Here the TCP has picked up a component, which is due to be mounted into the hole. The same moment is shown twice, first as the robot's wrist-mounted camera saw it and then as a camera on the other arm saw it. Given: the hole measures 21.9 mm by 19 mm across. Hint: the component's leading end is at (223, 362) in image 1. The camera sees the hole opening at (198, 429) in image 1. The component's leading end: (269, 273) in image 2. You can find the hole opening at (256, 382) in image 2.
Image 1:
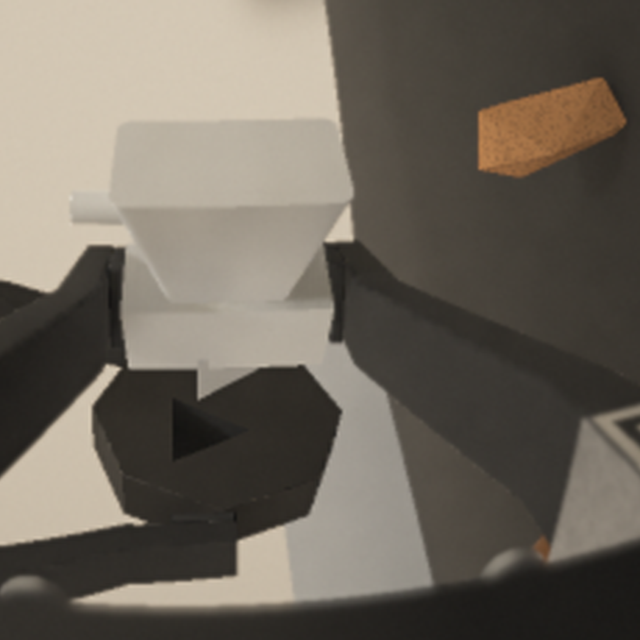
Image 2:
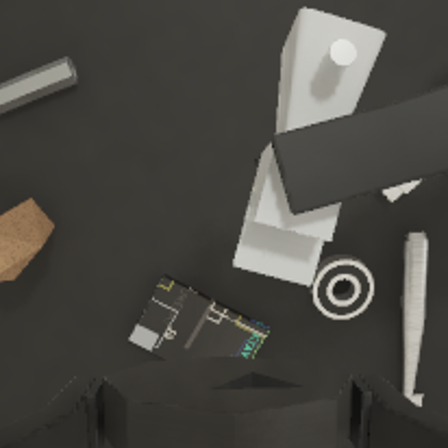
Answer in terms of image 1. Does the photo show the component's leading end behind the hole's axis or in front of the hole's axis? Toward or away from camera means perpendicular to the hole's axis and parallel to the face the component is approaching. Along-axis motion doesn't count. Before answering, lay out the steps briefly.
Image 1: leading end at (223, 362), hole at (198, 429)
Image 2: leading end at (269, 273), hole at (256, 382)
Let g be the gap along the axis, d the offset away from image 1's camera, and s the offset to the right in image 1
s ≈ 4.1 mm
In image 1 it looks 15.5 mm out along the axis: 0.67 g + 0.74 d - 0.01 s = 15.5
In image 2 it looks 26.6 mm out along the axis: 0.97 g + 0.22 s = 26.6
Solving: g = 26.5 mm, d = -3.0 mm
Answer: In front

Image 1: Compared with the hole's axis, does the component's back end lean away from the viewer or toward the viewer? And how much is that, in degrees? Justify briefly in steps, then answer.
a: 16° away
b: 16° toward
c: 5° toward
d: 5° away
If it were straight, the component would be seen about 48° from end-on
It's seen about 32° from end-on
Its back end leans 48 - 32 = 16° toward the viewer, so its leading end points away from the viewer
Answer: b

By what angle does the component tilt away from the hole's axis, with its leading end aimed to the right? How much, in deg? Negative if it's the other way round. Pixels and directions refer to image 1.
2

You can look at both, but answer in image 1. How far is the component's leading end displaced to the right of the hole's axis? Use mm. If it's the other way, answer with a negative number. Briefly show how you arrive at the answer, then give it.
Leading end at (223, 362), hole at (198, 429)
Gap along the axis ≈ 26.3 mm
Pushed straight in, it lands at (214, 439)
Its miss has a component of 17.2 px to the right
Scale that way ≈ 4.16 px/mm
Offset = 17.2 / 4.16 = 4.1 mm
Answer: 4.1
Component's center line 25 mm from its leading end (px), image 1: (225, 295)
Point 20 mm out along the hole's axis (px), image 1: (203, 372)
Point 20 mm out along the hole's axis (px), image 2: (257, 300)
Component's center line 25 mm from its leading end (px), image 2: (296, 175)
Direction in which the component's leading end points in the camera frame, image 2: [-0.26, 0.96, -0.02]
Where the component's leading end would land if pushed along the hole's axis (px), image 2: (269, 378)

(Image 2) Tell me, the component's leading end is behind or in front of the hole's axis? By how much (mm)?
4.1 mm behind

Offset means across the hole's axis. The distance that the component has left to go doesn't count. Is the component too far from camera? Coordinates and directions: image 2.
Yes
